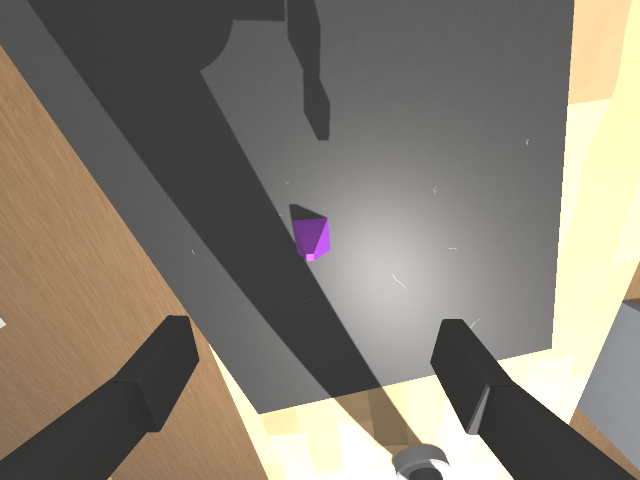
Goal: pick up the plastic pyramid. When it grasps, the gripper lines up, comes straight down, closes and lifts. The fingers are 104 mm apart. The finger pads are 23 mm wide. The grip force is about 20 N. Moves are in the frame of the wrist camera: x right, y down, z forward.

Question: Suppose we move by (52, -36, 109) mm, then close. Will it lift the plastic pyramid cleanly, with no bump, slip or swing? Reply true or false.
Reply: false

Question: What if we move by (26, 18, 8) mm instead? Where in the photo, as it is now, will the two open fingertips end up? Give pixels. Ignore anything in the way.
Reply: (260, 370) and (482, 372)

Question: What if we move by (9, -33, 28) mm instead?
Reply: (238, 256) and (426, 259)

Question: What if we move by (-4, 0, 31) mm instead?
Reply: (218, 315) and (400, 317)

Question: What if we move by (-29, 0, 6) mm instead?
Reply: (139, 333) and (365, 335)
